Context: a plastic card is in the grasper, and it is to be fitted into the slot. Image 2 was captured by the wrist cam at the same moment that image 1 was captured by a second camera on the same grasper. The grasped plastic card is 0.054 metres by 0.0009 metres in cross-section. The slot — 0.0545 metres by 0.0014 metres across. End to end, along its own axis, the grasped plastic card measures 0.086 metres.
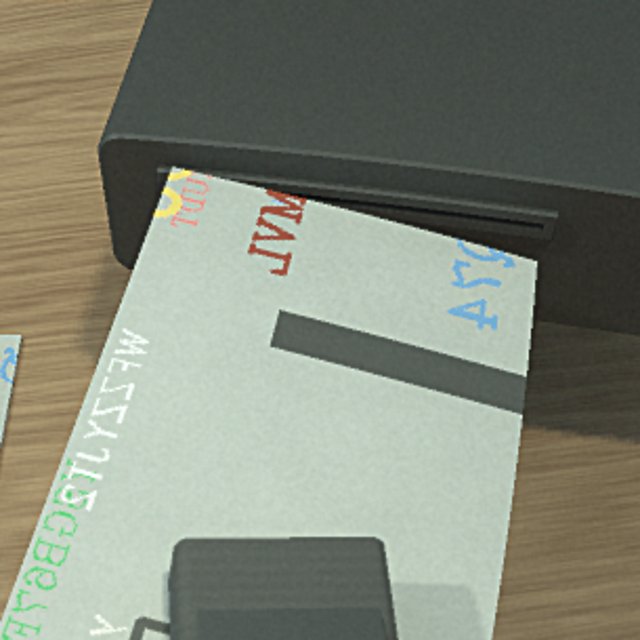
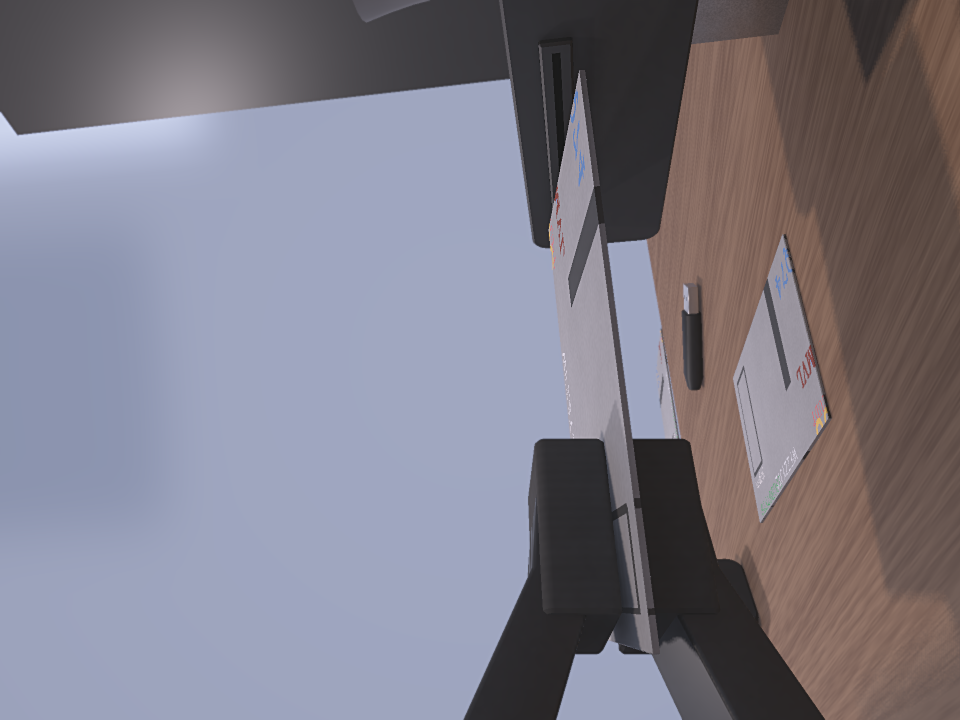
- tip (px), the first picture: (355,213)
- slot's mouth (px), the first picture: (356,203)
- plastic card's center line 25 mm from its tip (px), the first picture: (324,350)
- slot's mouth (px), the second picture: (561,155)
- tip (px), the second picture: (563,163)
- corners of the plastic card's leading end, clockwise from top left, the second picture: (578,75), (583,74), (553,225), (549,226)
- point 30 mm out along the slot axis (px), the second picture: (572,297)
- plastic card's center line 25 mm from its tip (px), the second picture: (577,284)
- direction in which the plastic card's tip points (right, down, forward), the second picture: [-0.07, -0.95, 0.30]
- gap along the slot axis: 2 mm
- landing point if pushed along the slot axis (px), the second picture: (562,155)
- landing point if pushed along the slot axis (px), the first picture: (356,204)
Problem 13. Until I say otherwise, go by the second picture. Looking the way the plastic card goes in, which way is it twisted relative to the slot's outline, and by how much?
Clockwise, 8°
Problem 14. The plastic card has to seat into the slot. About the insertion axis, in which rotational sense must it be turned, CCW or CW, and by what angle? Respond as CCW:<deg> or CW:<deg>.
CCW:8
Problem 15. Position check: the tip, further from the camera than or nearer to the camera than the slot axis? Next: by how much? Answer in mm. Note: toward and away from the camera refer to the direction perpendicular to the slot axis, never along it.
0 mm
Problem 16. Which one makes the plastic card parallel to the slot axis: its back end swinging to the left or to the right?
left
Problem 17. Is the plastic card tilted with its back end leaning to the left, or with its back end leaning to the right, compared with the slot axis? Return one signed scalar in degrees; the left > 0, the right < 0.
-2
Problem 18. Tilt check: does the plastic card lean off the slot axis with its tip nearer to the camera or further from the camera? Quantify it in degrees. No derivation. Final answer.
4° nearer
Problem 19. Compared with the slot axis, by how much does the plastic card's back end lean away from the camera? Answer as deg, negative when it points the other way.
4
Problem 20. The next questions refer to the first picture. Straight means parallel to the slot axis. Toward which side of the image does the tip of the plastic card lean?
Right
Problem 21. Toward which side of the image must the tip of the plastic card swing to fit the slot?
Left
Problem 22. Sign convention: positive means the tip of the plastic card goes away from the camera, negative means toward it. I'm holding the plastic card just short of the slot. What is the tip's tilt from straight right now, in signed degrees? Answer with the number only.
-2
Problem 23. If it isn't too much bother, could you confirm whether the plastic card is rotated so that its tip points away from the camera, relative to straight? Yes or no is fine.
No
